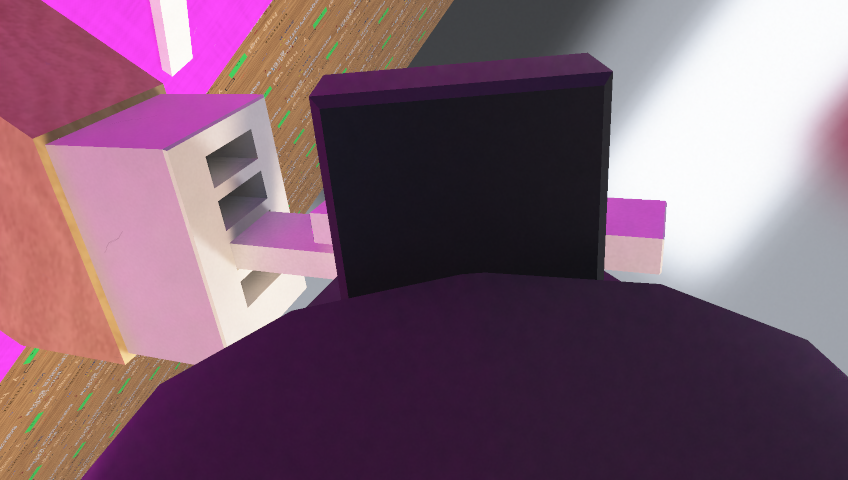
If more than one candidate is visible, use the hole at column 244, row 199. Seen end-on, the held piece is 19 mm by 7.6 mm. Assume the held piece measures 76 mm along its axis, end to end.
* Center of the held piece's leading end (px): (330, 211)
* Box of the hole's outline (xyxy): [217, 170, 267, 231]
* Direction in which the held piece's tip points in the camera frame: [-0.94, -0.08, 0.34]
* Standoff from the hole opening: 29 mm
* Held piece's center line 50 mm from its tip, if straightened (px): (534, 226)
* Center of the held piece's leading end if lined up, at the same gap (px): (340, 206)
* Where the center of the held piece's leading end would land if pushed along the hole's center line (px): (231, 204)

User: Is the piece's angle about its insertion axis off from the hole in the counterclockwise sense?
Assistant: No.

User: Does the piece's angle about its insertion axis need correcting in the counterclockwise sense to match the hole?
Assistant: Yes.

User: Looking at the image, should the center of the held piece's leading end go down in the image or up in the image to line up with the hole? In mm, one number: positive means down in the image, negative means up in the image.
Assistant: -2

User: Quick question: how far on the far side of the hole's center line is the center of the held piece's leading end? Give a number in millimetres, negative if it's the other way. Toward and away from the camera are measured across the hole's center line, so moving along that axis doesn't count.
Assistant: -5

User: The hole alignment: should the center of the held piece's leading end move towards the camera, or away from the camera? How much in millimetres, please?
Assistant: Away, 5 mm
